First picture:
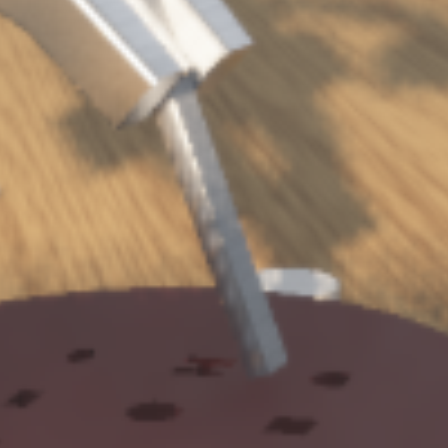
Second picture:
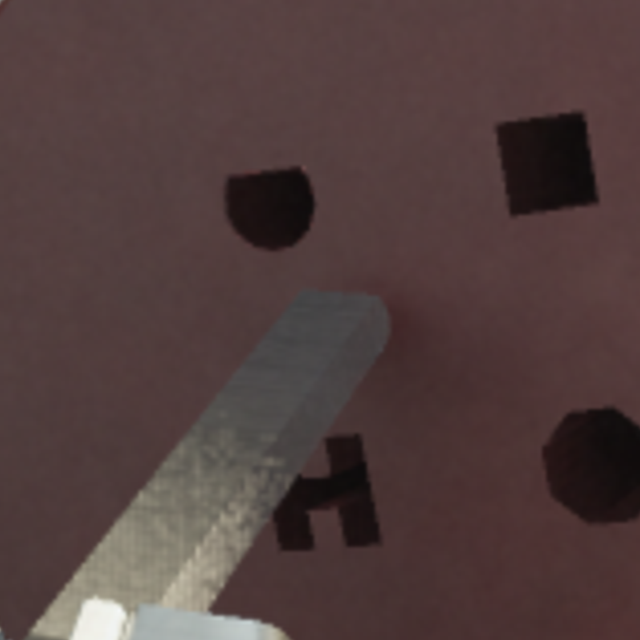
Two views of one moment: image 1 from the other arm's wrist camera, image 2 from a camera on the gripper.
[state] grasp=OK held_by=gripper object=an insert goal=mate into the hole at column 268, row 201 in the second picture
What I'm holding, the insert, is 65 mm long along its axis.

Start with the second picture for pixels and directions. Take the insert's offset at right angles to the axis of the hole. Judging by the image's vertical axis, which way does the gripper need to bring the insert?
Up

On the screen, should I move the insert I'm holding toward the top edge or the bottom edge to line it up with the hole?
top

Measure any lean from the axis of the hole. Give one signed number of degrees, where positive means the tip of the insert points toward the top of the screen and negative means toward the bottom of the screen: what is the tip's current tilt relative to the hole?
20

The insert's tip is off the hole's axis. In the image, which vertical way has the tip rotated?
Up

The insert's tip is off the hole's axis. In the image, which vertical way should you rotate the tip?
Down

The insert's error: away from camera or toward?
Toward the camera.

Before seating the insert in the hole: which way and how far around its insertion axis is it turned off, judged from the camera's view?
clockwise 11°
